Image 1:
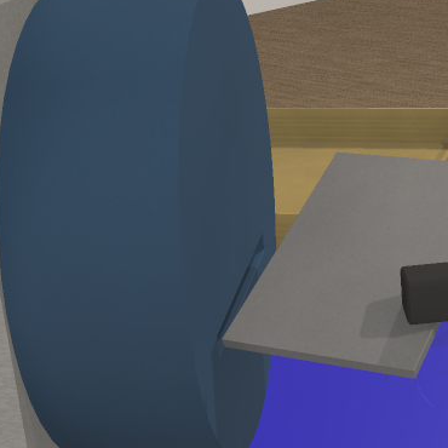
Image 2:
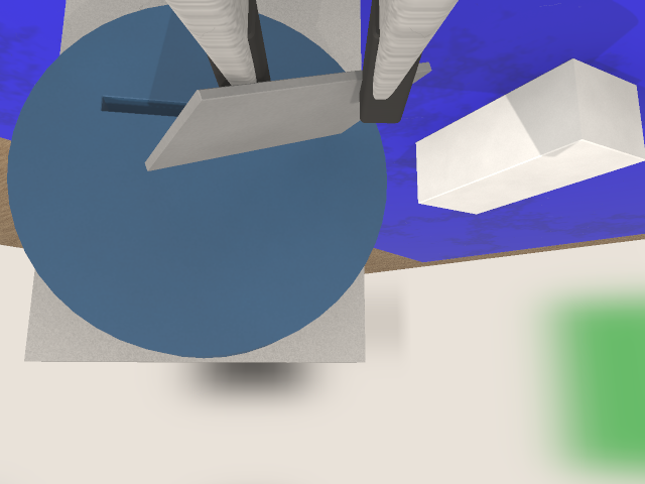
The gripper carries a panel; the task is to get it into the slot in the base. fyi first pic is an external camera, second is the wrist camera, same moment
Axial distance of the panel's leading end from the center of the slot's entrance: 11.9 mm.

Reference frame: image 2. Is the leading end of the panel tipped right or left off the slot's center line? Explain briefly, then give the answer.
Leading end at (253, 146)
30 mm back along its center line: (308, 98)
If it were straight, that would be at (260, 92)
The difference has a component of 48.4 px right
At about 4.65 px/mm, that's 48.4 / 4.65 = 10.4 mm
Its back end leans asin(10.4 / 30) = 20° that way, so its leading end points left
Final answer: Left
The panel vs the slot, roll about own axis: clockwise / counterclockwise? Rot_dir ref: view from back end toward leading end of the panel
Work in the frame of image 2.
Counterclockwise
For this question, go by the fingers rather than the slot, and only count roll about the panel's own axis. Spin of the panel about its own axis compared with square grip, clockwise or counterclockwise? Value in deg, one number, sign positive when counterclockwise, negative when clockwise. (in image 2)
22
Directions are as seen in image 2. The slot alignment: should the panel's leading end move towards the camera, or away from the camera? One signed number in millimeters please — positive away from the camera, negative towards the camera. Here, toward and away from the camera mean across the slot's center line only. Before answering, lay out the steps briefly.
Image 2: leading end at (253, 146), slot at (212, 111)
Image 1: leading end at (284, 242), slot at (243, 287)
Let g be the gap along the axis, d the offset away from image 2's camera, and s the offset to the right in image 2
s ≈ 11.4 mm
In image 2 it looks -9.0 mm out along the axis: 0.43 g + 0.9 d - 0.07 s = -9.0
In image 1 it looks 8.6 mm out along the axis: 0.98 g + 0.07 d - 0.18 s = 8.6
Solving: g = 11.9 mm, d = -14.8 mm
Final answer: 14.8
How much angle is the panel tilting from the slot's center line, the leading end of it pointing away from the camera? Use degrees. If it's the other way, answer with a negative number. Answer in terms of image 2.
-1
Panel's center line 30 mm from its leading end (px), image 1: (417, 258)
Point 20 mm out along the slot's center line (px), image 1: (332, 285)
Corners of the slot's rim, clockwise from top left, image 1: (263, 232), (264, 248), (219, 356), (217, 336)
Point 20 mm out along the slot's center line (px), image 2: (211, 76)
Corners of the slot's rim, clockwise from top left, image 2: (102, 95), (316, 113), (316, 126), (101, 110)
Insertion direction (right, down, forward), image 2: [-0.17, 0.21, 0.96]
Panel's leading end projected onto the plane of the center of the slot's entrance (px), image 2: (251, 162)
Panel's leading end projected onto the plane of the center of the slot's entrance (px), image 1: (228, 244)
